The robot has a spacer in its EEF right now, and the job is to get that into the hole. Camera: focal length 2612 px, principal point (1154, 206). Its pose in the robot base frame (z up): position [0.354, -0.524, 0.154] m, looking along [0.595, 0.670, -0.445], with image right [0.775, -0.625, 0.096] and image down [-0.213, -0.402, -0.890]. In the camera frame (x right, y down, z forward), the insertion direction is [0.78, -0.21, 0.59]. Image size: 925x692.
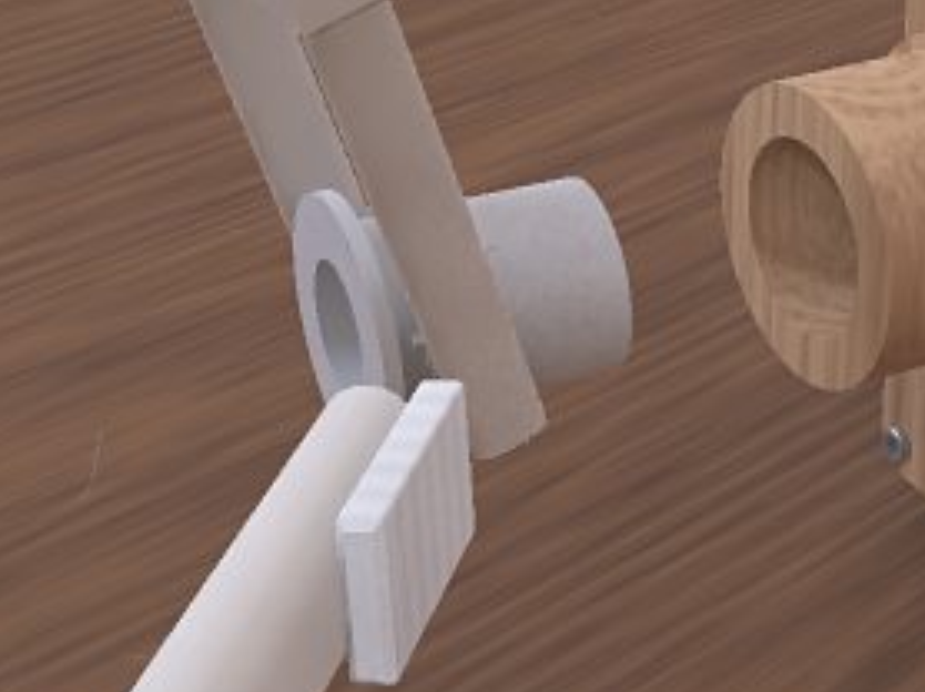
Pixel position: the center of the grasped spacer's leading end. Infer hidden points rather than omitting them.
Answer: (592, 273)
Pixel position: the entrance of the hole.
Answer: (802, 237)
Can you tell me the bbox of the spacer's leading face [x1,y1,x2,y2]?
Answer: [554, 177, 632, 369]
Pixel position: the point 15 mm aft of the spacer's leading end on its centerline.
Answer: (467, 301)
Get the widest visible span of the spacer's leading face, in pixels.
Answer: 196
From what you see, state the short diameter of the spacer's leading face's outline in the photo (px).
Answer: 66
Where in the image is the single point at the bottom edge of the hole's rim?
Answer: (828, 338)
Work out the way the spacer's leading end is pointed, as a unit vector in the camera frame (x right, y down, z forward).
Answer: [0.83, -0.20, 0.52]
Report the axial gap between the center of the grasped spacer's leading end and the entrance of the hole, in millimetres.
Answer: 25
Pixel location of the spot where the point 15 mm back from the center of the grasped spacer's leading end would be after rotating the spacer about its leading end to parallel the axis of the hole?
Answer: (472, 304)
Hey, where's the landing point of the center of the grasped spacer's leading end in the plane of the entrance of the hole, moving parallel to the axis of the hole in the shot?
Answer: (776, 227)
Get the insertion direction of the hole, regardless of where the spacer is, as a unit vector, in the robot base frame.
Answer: [1.00, 0.00, 0.00]
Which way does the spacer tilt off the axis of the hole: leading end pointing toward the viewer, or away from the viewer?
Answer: toward
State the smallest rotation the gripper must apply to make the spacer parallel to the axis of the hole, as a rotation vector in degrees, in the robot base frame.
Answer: [0, 1, 5]
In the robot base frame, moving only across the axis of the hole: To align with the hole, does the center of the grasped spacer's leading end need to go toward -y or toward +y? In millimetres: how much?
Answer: 6 mm -y
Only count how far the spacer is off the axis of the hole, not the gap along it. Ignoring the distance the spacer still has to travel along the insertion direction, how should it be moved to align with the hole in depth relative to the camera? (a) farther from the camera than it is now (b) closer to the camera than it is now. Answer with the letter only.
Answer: b
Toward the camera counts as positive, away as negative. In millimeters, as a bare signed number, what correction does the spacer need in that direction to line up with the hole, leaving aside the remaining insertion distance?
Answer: 6
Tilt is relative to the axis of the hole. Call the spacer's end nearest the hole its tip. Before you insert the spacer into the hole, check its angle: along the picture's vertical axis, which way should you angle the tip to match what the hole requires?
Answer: Up
